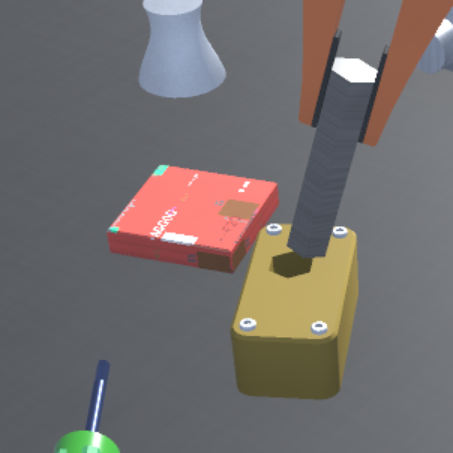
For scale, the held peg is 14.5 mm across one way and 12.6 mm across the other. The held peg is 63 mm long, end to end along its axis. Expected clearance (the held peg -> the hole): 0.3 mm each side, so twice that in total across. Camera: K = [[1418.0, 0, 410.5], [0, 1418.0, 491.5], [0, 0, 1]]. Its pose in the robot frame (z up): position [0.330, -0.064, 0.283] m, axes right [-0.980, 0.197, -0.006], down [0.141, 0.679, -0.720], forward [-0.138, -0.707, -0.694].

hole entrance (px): (291, 264)
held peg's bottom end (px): (307, 245)
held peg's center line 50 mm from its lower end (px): (344, 108)
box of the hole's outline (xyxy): [269, 251, 312, 277]
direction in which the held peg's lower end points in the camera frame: [-0.26, 0.68, 0.69]
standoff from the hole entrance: 5.4 mm
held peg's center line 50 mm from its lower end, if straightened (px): (297, 101)
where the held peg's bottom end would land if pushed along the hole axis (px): (308, 259)

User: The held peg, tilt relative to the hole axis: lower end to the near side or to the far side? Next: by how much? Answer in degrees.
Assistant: far side, 3.0 deg

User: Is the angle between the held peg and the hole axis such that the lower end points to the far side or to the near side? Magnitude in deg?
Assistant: far side, 3.0 deg

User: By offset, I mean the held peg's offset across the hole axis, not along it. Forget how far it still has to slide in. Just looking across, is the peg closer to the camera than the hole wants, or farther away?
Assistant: farther away

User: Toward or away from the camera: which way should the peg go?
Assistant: Toward the camera

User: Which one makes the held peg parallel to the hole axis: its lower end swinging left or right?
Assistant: right

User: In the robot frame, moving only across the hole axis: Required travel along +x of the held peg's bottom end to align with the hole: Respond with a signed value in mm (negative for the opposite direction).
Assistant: 5.9

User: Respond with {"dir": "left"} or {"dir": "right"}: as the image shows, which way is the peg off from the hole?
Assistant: {"dir": "right"}

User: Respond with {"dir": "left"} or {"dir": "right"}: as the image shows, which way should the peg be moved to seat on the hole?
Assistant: {"dir": "left"}

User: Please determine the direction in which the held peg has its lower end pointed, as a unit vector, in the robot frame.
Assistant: [0.26, -0.08, -0.96]

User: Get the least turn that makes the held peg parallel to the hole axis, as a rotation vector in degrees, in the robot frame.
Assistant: [4, 15, 0]
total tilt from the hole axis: 15.8 deg
